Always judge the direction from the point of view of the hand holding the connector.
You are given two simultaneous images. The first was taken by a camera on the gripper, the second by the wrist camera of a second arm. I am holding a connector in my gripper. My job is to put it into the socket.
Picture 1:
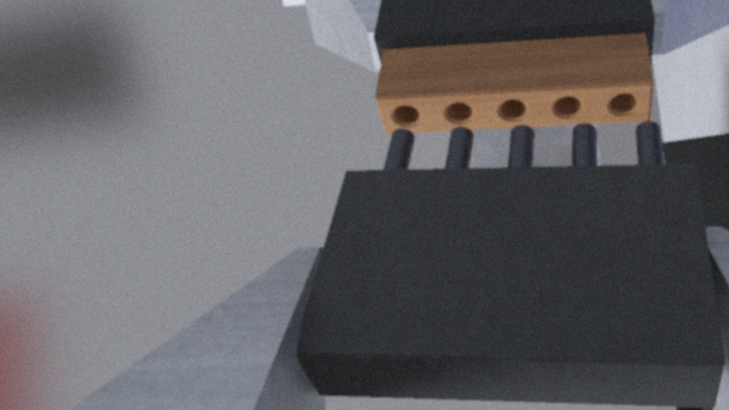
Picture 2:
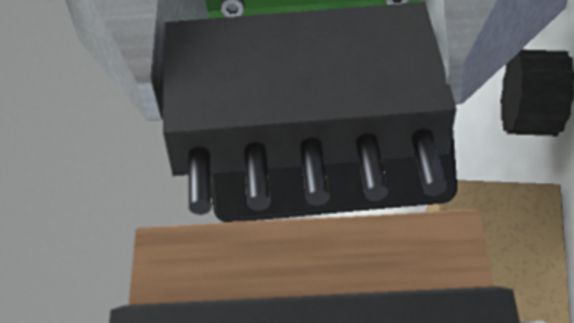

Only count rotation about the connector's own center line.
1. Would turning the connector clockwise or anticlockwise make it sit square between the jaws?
clockwise
